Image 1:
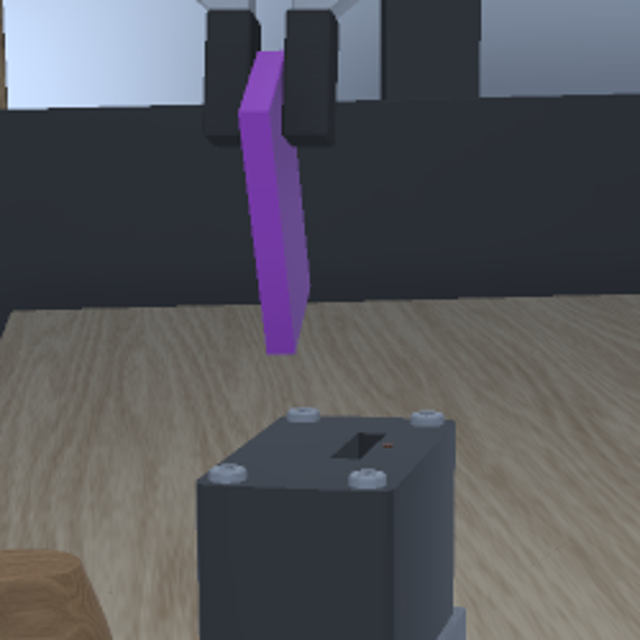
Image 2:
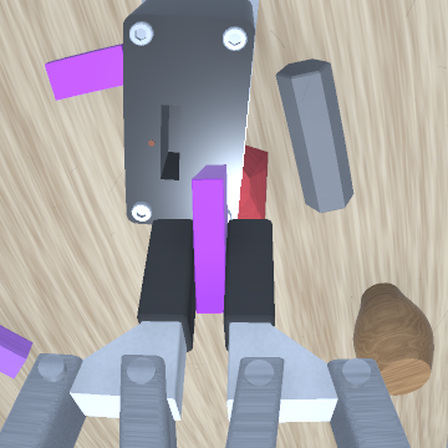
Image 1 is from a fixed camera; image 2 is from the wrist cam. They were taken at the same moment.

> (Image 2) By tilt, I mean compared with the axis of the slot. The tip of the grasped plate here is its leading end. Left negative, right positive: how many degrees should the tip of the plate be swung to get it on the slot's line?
-4°
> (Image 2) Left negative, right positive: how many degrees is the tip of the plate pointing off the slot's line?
4°
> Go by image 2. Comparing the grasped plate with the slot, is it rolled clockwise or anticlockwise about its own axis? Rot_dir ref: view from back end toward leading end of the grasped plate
anticlockwise
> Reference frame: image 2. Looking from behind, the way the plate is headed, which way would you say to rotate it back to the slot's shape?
Clockwise.
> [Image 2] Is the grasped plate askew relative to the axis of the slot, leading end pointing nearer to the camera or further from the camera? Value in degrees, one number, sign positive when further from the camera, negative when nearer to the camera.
+24
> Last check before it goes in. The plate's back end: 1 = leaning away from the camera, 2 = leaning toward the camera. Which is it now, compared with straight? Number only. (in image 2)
2
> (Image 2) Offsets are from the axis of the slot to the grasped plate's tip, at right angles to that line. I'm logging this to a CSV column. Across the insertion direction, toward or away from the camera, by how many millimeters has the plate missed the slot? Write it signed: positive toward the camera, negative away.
-6.5
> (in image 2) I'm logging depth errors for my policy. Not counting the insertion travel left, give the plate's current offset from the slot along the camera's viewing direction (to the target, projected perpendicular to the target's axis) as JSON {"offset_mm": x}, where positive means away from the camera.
{"offset_mm": 6.5}
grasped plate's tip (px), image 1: [289, 320]
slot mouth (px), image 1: [359, 445]
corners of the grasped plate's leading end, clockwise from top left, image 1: [283, 288], [310, 287], [295, 354], [266, 355]
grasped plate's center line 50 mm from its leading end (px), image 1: [263, 87]
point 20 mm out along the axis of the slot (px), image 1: [358, 344]
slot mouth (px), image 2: [170, 143]
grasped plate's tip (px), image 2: [217, 209]
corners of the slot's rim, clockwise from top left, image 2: [161, 104], [181, 105], [178, 180], [160, 179]
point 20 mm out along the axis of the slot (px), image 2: [161, 173]
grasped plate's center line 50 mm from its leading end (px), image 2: [209, 246]
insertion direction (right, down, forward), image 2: [0.01, -0.57, 0.82]
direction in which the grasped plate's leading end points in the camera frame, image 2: [-0.01, -0.19, 0.98]
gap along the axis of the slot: 23.1 mm
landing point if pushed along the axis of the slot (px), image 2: [220, 171]
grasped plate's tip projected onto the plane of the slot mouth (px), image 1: [290, 434]
